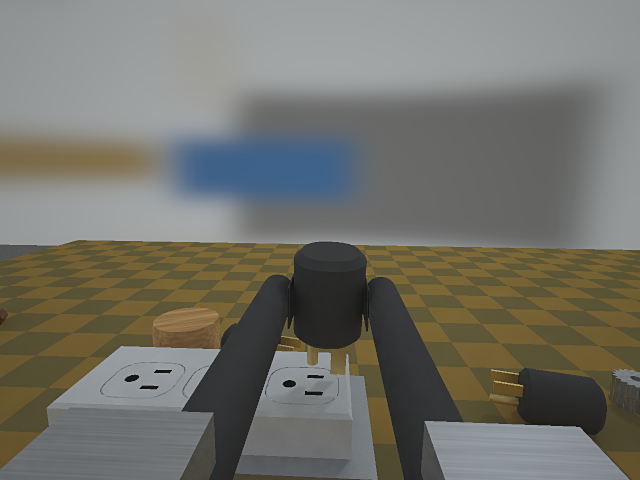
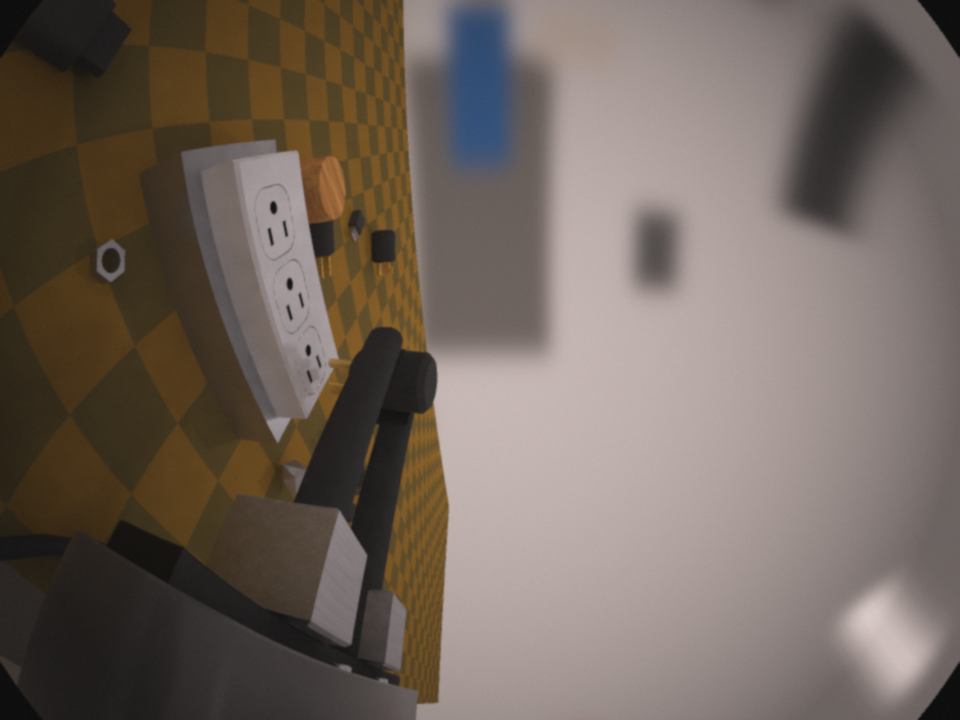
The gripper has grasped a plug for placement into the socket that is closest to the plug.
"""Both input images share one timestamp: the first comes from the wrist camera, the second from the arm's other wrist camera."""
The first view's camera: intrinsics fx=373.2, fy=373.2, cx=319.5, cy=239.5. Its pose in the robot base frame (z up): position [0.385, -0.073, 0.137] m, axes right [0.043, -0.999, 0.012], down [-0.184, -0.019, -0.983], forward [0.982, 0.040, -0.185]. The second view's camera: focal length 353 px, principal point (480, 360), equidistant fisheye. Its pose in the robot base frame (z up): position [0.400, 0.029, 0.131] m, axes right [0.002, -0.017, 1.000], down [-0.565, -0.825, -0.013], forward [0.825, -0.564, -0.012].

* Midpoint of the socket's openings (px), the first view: (302, 384)
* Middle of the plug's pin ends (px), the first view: (325, 363)
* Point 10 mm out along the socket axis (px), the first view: (302, 362)
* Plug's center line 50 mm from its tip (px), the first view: (330, 257)
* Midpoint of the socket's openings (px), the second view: (311, 360)
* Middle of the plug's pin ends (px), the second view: (332, 372)
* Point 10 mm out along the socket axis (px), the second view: (329, 360)
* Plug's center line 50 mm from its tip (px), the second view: (425, 383)
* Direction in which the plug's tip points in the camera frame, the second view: [-0.99, -0.09, 0.12]
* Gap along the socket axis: 8.2 mm
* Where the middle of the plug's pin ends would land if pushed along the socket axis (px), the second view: (319, 372)
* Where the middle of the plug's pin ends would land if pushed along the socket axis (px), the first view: (325, 380)
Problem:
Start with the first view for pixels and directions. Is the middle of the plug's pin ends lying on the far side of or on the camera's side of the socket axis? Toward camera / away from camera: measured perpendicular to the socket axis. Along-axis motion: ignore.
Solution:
Far side
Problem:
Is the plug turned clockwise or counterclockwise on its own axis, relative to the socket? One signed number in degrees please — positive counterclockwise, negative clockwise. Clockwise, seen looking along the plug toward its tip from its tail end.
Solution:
0
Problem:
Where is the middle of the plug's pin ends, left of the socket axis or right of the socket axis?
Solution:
Right
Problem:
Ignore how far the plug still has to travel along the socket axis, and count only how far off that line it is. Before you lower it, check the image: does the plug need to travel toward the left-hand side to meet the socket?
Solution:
Yes
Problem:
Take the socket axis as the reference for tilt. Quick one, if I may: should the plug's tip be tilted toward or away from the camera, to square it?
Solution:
Toward
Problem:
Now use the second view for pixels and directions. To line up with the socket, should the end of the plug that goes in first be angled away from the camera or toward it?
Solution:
toward
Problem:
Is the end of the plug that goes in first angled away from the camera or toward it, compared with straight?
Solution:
away
